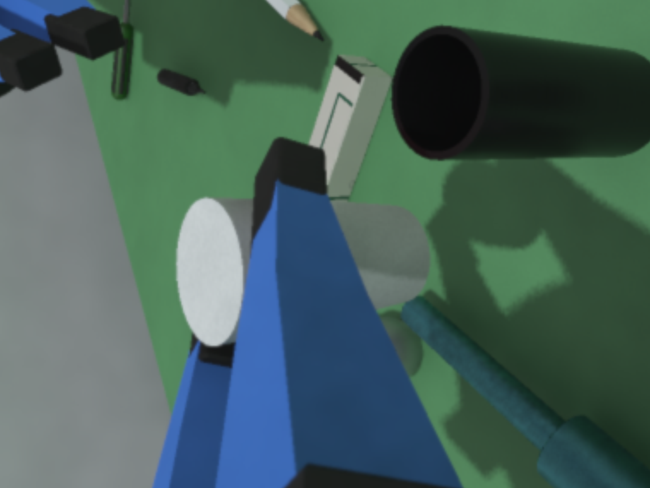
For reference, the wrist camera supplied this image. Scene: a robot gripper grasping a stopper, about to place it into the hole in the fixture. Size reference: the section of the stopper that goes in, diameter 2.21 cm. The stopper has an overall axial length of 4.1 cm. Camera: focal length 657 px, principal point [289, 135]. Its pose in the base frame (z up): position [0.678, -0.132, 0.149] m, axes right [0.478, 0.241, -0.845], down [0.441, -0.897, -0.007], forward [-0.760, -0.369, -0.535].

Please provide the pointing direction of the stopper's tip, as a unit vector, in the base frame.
[-0.01, -0.04, -1.00]

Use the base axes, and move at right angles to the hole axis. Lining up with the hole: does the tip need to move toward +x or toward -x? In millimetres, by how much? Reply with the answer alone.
-x, 7.9 mm

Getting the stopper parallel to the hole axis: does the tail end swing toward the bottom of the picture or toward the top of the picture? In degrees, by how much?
down, 1 degree

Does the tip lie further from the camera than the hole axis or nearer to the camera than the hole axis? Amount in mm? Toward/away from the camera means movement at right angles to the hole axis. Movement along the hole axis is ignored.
further, 8.8 mm

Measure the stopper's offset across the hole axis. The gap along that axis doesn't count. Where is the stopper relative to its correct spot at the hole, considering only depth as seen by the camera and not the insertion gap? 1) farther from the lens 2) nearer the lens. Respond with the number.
1

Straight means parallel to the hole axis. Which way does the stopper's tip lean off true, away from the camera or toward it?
Away

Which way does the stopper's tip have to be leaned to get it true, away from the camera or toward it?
Toward

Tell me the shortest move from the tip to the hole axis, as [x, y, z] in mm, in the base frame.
[-7.9, 30.9, 0.0]
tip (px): [394, 253]
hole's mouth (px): [435, 93]
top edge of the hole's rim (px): [433, 35]
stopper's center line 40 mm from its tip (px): [212, 270]
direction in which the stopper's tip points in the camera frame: [0.83, 0.03, 0.56]
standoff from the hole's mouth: 4.3 mm
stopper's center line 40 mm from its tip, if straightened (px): [209, 275]
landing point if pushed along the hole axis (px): [411, 251]
